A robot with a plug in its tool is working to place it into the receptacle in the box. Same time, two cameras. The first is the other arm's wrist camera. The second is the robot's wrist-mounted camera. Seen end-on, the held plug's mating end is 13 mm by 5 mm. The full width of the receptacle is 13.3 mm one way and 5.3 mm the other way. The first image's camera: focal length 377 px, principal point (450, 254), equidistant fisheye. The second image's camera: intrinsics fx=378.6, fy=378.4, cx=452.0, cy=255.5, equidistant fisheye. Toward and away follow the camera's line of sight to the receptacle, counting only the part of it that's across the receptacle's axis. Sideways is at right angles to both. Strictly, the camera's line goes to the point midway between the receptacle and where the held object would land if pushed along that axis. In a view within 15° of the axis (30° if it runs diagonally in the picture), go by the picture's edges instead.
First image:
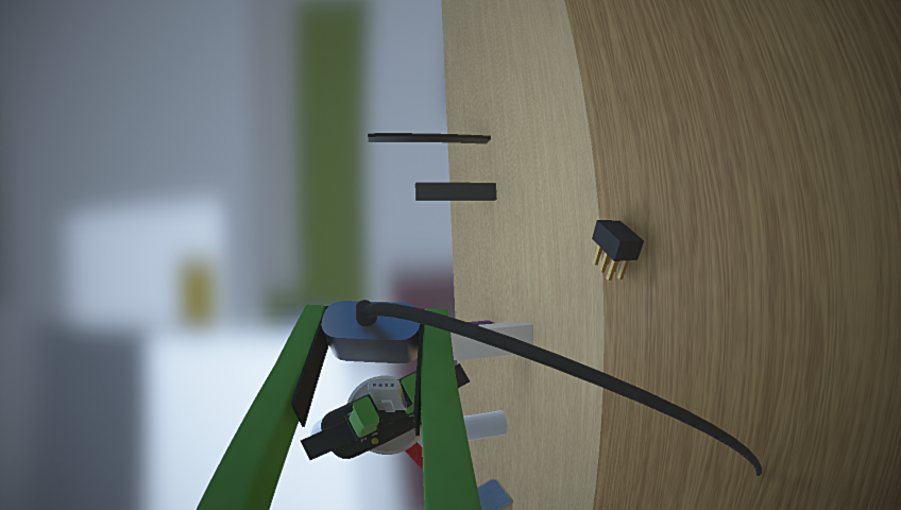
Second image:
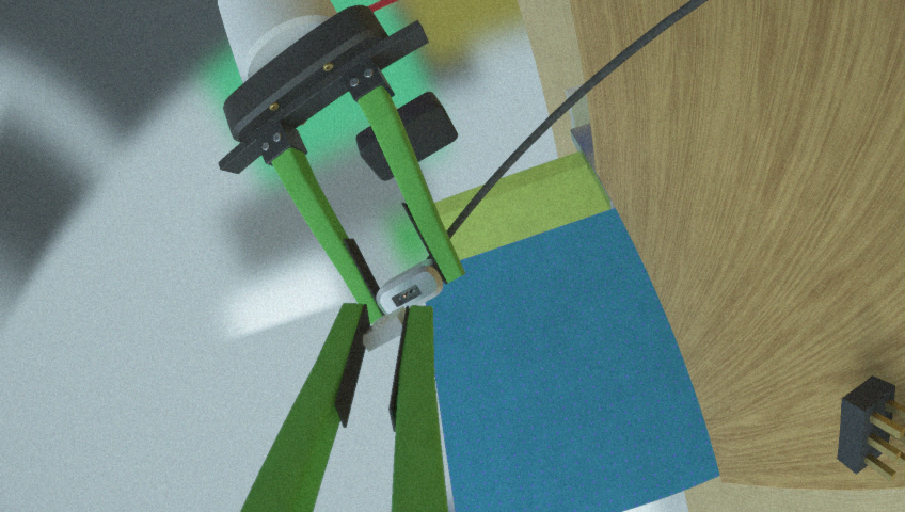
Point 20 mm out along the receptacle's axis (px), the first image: (380, 373)
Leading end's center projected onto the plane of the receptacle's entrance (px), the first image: (373, 345)
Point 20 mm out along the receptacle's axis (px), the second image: (397, 310)
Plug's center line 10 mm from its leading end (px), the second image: (387, 327)
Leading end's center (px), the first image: (383, 385)
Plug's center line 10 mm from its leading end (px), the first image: (387, 396)
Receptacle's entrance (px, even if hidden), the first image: (373, 345)

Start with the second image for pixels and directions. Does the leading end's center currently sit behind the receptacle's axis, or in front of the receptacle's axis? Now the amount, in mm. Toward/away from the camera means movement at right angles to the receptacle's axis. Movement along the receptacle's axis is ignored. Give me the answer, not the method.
0.1 mm behind
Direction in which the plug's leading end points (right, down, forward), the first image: [-0.06, -0.76, -0.64]
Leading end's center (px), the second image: (392, 319)
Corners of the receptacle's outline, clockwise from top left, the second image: (390, 297), (416, 283), (422, 294), (397, 307)
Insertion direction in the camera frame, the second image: [0.06, -0.19, 0.98]
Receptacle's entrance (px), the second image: (406, 295)
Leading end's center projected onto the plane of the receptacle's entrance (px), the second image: (406, 296)

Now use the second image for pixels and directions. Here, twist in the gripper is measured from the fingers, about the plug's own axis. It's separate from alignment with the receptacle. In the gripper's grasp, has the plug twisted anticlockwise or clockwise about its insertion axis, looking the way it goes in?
Anticlockwise

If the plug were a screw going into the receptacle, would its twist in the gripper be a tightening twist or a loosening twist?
It would be a loosening twist of 30.8 degrees.

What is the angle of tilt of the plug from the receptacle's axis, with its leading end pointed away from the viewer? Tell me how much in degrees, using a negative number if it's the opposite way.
+5.1
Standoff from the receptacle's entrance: 29.5 mm
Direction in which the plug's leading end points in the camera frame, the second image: [0.01, -0.11, 0.99]
